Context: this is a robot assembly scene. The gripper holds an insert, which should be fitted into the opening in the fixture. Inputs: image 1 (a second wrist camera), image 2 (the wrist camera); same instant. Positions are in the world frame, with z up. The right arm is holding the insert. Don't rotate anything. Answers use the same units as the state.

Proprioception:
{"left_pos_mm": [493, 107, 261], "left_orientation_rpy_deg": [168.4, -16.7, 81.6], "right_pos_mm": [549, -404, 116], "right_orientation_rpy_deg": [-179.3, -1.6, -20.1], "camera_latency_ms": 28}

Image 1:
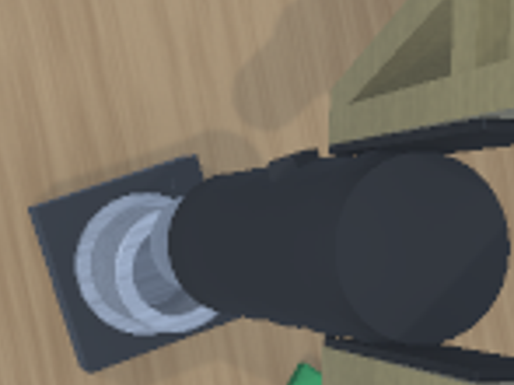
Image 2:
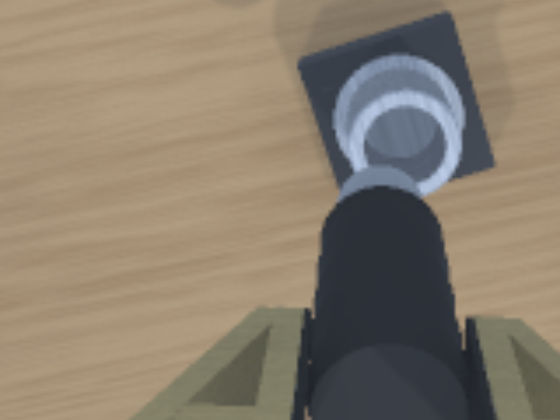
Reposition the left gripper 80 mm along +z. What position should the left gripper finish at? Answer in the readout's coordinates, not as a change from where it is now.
[493, 107, 341]
